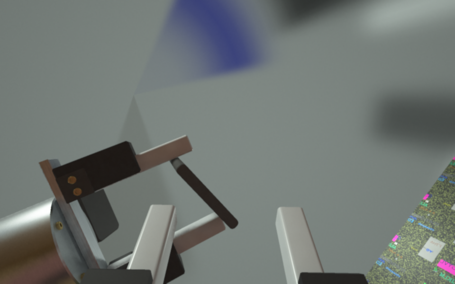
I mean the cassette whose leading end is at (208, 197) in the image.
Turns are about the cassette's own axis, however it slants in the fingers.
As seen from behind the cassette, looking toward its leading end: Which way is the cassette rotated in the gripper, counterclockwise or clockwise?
Clockwise

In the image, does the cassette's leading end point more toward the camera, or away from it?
Toward

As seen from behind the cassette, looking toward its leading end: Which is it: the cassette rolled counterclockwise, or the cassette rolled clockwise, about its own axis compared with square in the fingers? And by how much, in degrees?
Clockwise, 20 degrees
